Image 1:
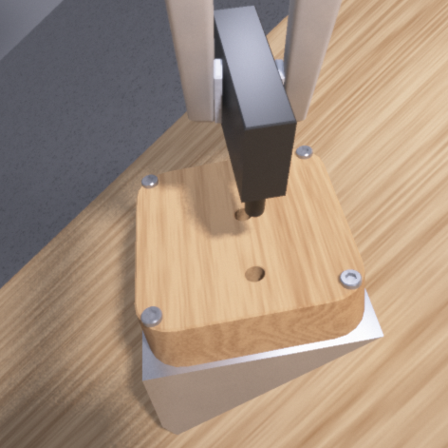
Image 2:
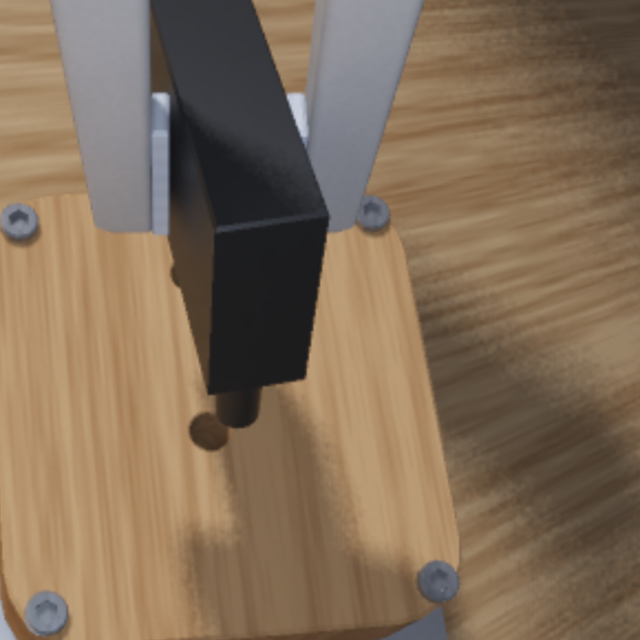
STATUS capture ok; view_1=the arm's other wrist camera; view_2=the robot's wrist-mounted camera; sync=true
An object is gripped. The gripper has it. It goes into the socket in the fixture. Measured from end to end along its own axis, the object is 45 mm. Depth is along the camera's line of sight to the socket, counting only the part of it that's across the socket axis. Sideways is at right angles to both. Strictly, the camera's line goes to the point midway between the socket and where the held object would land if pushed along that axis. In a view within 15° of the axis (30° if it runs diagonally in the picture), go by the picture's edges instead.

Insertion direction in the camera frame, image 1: [0.15, 0.77, 0.62]
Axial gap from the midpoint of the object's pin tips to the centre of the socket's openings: 23 mm
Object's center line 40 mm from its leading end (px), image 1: (249, 77)
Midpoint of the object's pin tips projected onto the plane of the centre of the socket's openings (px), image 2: (187, 389)
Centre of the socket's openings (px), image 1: (248, 241)

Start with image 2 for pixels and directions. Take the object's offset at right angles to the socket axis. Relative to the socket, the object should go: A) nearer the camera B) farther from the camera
B

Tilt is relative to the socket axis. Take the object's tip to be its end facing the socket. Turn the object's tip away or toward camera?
away

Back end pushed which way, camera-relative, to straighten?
Toward the camera.
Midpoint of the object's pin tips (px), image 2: (215, 333)

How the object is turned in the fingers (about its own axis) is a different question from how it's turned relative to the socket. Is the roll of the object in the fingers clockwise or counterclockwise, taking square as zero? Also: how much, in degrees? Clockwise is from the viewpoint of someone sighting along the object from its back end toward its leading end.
Counterclockwise, 11.0°
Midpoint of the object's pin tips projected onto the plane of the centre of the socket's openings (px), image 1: (253, 226)
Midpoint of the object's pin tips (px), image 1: (244, 173)
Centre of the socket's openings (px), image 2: (199, 350)
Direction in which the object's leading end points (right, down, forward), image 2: [0.00, 0.60, 0.80]

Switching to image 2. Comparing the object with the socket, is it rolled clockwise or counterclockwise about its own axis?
Counterclockwise

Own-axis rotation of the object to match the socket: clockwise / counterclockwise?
Clockwise
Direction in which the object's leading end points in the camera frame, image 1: [0.00, 0.60, 0.80]
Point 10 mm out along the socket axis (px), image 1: (244, 219)
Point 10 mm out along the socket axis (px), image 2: (211, 326)

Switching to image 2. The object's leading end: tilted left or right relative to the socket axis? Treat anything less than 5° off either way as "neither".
Right

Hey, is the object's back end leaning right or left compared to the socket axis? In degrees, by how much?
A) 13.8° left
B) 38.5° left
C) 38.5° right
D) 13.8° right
A

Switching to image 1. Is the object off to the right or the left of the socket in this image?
The right

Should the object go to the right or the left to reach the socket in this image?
The left
